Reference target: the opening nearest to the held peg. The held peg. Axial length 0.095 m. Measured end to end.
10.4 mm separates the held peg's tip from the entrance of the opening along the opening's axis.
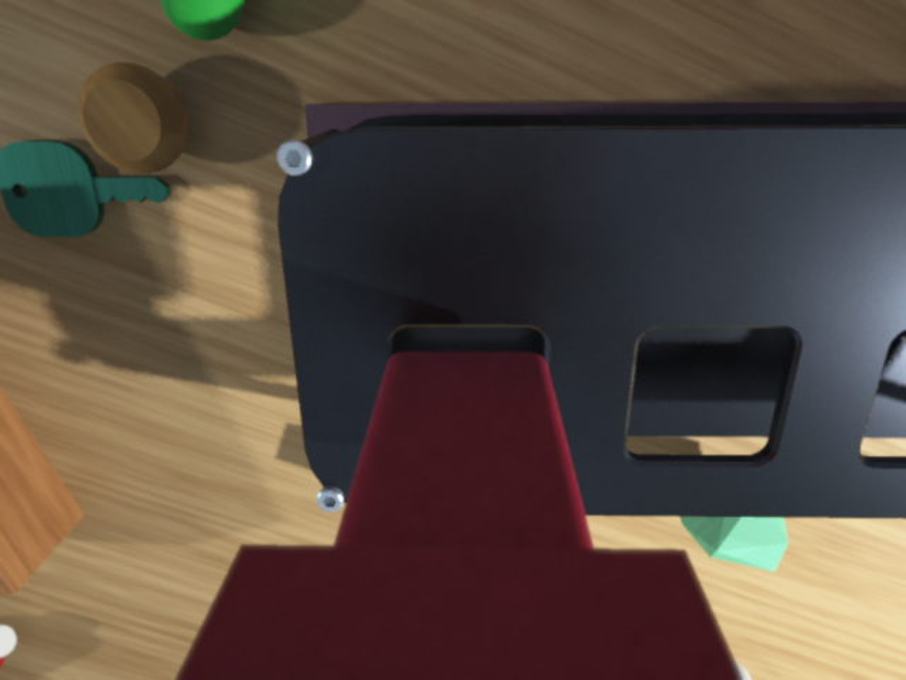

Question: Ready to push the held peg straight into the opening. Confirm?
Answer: Yes. It's lined up and straight, so guide it straight in.
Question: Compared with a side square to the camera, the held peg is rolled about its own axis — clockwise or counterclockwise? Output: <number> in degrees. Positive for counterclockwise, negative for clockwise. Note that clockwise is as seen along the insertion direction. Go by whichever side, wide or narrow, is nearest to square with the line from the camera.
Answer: 1
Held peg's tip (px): (466, 422)
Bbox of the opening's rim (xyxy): [389, 328, 547, 462]
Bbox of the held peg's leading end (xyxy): [385, 351, 548, 487]
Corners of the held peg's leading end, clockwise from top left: (385, 351), (548, 352), (541, 487), (393, 486)
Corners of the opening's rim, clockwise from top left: (389, 328), (547, 328), (539, 462), (396, 461)
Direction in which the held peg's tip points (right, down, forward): [0.02, -0.39, 0.92]
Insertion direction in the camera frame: [0.02, -0.39, 0.92]
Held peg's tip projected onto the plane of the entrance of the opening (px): (467, 399)
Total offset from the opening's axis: 0.4 mm
